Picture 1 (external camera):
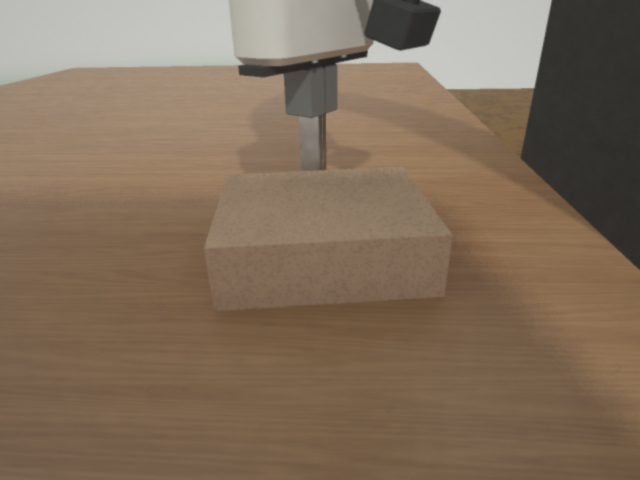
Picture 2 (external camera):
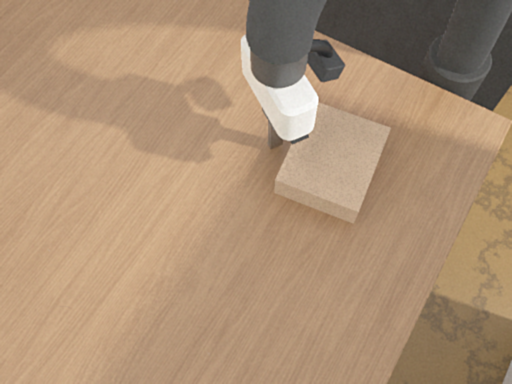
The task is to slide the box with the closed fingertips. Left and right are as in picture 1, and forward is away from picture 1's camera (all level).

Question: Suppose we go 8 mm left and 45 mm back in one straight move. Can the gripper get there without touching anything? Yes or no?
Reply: No
